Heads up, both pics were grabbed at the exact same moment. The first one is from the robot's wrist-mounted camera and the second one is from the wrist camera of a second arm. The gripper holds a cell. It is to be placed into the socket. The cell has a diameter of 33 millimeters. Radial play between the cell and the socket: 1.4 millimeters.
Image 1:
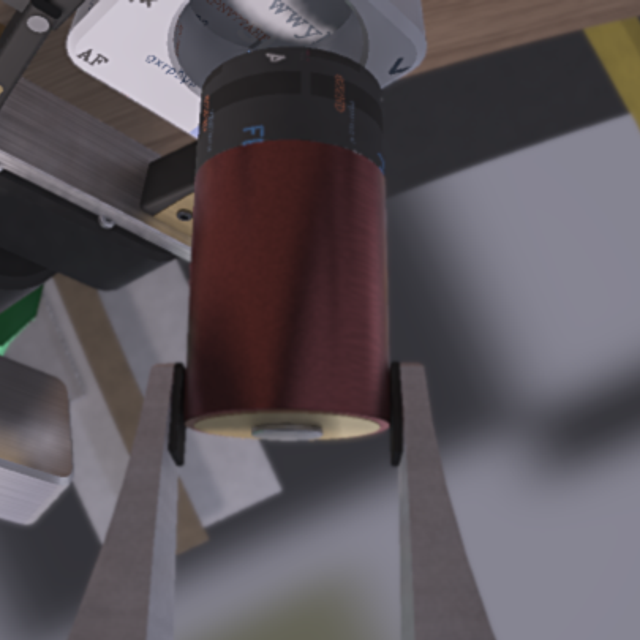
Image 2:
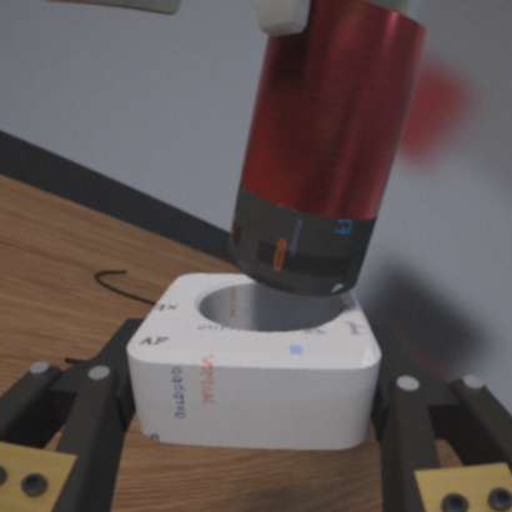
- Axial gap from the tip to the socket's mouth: 0.0097 m

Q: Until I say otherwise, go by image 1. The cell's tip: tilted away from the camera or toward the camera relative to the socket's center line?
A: Toward

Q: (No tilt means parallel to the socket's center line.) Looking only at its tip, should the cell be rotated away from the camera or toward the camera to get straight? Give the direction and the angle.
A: Away from the camera, 14°

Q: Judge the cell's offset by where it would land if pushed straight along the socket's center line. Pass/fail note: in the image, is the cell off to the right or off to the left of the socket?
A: Off to the right
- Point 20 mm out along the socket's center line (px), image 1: (262, 123)
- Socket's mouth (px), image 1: (267, 49)
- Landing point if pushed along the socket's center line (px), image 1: (292, 62)
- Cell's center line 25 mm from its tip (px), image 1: (289, 219)
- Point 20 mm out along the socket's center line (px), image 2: (271, 222)

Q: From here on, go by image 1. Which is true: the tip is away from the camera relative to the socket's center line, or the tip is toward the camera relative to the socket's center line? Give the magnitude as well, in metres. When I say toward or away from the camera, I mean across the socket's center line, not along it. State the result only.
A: 0.0031 m away

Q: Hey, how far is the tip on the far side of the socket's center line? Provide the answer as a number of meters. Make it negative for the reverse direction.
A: +0.0031
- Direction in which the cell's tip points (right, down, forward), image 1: [0.00, -0.99, 0.15]
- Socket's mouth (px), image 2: (269, 300)
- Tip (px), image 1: (291, 96)

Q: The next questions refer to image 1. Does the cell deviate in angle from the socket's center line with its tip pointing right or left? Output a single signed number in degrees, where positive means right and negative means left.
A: -1

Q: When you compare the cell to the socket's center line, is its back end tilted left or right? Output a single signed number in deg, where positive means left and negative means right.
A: -1
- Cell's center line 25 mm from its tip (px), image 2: (316, 165)
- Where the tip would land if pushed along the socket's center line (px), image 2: (291, 299)
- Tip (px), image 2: (293, 263)
